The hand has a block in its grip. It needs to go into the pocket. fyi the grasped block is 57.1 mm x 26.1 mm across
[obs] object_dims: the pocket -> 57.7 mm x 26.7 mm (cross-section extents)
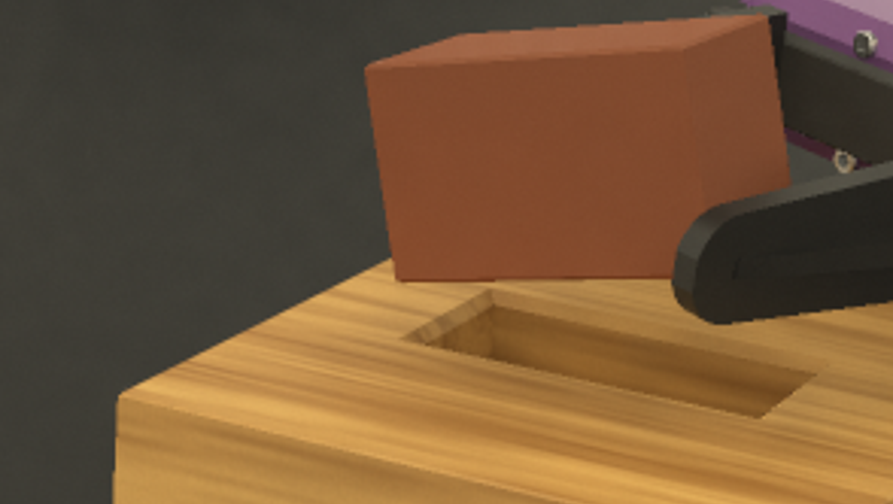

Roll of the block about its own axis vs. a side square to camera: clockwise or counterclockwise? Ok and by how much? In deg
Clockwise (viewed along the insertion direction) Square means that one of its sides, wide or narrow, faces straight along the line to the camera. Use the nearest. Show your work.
Across its leading end, its midline runs from x=447, y=262 to x=753, y=256
Square to the camera, that would run from x=415, y=288 to x=775, y=231
So it's rolled about 34° clockwise
Answer: clockwise, 34 deg

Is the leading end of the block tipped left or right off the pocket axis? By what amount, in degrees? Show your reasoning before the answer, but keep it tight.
Leading end at x=596, y=259
30 mm back along its center line: x=568, y=67
If it were straight, that would be at x=609, y=69
The difference has a component of 40.9 px left
At about 6.58 px/mm, that's 40.9 / 6.58 = 6.2 mm
Its back end leans asin(6.2 / 30) = 12° that way, so its leading end points right
Answer: right, 12 deg

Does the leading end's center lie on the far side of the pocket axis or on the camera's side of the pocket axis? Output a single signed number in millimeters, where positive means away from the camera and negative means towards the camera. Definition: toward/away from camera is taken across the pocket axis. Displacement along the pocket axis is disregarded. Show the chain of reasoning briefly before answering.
Leading end at x=596, y=259, pocket at x=617, y=350
Gap along the axis ≈ 17.7 mm
Pushed straight in, it lands at x=588, y=369
Its miss has a component of 21.6 px towards the camera
Scale that way ≈ 2.19 px/mm
Offset = 21.6 / 2.19 = 9.9 mm
Answer: -9.9

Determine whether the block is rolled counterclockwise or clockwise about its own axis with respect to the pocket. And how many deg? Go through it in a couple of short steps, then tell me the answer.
Across its leading end, its midline runs from x=447, y=262 to x=753, y=256
Matched to the pocket, that would run from x=438, y=267 to x=761, y=251
So it's rolled about 6° clockwise
Answer: clockwise, 6 deg

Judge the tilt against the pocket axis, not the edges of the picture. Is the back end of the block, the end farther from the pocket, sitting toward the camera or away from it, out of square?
Away from it

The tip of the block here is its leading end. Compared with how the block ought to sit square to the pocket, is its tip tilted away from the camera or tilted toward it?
Toward it

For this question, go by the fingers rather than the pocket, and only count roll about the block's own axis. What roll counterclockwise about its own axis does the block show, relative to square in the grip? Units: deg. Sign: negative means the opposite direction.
+17

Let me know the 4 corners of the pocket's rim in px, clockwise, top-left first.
x=415, y=338, x=495, y=293, x=817, y=361, x=752, y=412

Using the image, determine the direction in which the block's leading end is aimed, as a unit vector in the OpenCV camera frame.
[0.14, 0.99, 0.06]

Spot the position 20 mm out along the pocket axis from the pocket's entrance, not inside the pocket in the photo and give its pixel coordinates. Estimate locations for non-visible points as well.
x=625, y=228

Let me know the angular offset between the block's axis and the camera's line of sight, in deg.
78 deg
